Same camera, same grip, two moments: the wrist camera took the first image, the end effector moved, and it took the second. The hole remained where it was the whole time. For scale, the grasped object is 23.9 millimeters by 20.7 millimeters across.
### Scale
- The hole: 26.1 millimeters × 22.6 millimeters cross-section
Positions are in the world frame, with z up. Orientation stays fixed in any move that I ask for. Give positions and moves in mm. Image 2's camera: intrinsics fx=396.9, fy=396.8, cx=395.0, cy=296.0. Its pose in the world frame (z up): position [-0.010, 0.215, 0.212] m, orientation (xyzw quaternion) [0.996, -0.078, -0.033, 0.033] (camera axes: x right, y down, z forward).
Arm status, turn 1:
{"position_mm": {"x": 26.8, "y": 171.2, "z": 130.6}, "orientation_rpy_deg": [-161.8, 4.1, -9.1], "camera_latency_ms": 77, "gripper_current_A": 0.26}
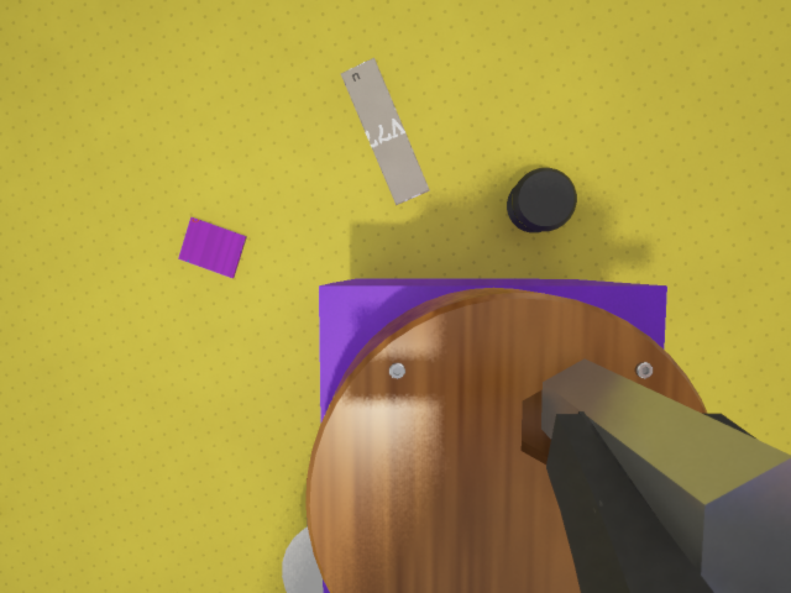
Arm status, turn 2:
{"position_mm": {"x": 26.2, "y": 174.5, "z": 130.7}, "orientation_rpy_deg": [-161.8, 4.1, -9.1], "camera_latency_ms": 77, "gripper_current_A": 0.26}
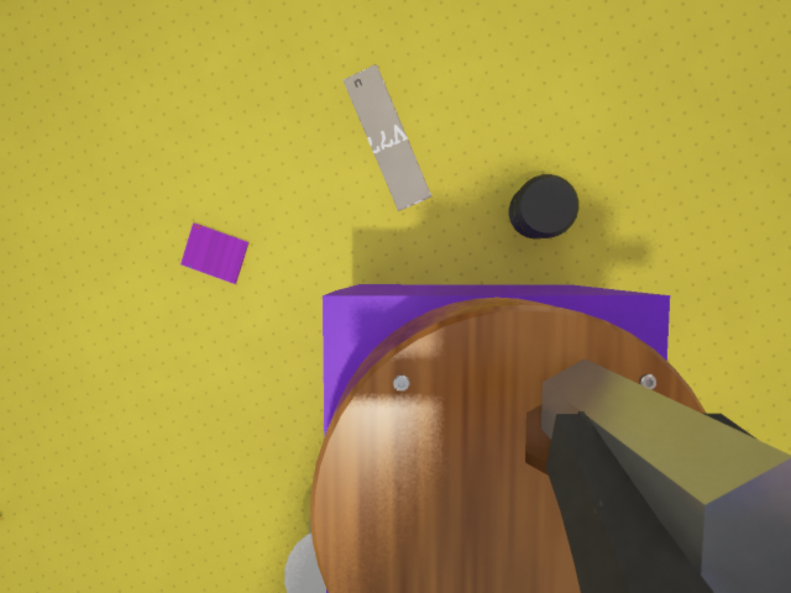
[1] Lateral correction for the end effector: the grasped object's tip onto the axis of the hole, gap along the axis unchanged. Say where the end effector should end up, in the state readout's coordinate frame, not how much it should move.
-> {"x": 22.4, "y": 166.2, "z": 130.9}

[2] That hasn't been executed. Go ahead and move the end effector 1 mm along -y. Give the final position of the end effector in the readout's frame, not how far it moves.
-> {"x": 26.2, "y": 173.5, "z": 130.7}
